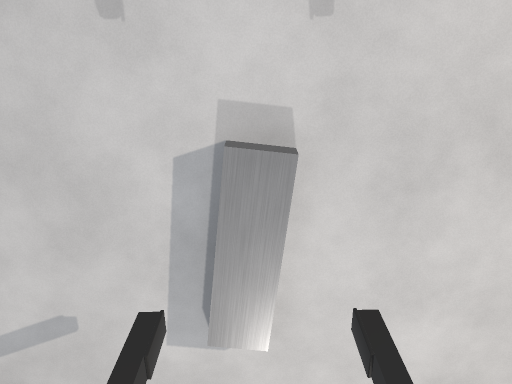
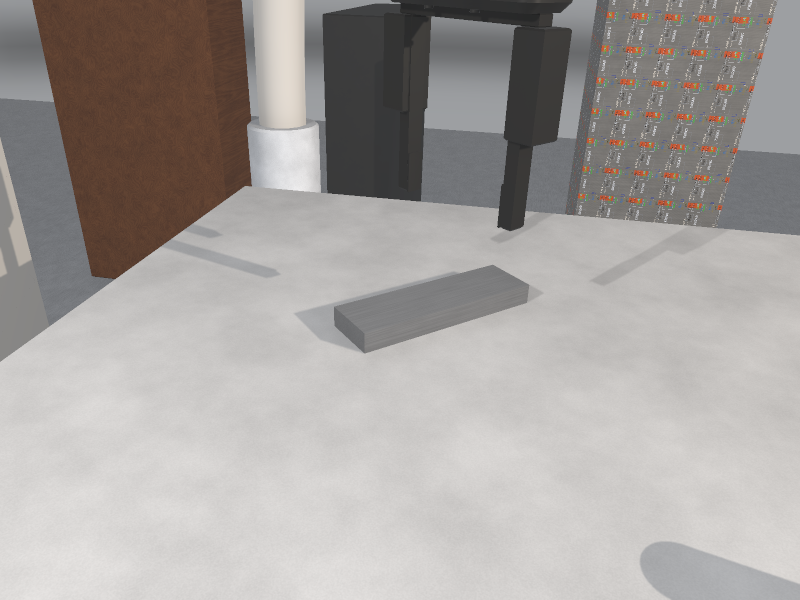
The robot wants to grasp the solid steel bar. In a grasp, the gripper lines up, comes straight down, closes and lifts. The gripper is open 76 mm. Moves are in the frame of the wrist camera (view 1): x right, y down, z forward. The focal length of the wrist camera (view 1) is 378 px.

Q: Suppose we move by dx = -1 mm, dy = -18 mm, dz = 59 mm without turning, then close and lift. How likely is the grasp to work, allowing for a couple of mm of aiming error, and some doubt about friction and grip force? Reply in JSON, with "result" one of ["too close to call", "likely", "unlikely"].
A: {"result": "too close to call"}

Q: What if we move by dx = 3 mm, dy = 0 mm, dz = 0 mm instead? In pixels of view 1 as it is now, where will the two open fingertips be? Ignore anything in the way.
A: [173, 320] and [359, 318]

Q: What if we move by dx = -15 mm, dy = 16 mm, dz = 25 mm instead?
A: [147, 336] and [307, 335]

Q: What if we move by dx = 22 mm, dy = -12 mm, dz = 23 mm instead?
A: [224, 278] and [386, 276]

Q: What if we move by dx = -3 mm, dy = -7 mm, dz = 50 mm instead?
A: [182, 275] and [323, 274]
